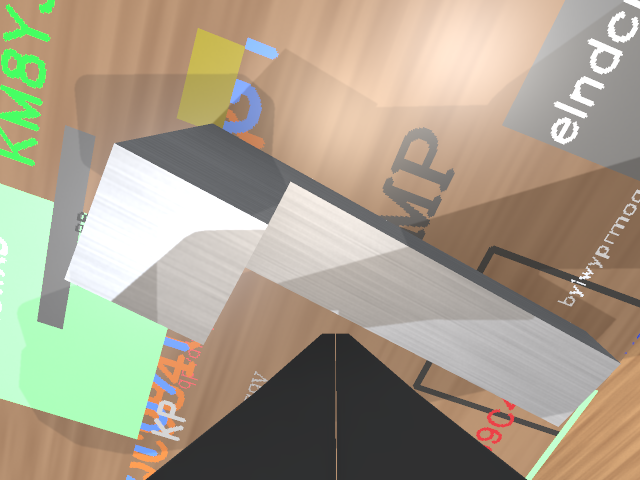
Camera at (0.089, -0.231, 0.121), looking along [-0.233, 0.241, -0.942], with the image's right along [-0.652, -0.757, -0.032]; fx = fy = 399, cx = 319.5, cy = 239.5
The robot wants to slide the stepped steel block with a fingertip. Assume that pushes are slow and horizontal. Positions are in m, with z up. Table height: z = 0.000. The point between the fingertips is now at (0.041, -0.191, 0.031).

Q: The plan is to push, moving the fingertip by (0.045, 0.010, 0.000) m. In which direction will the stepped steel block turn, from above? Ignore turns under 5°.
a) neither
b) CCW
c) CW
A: c
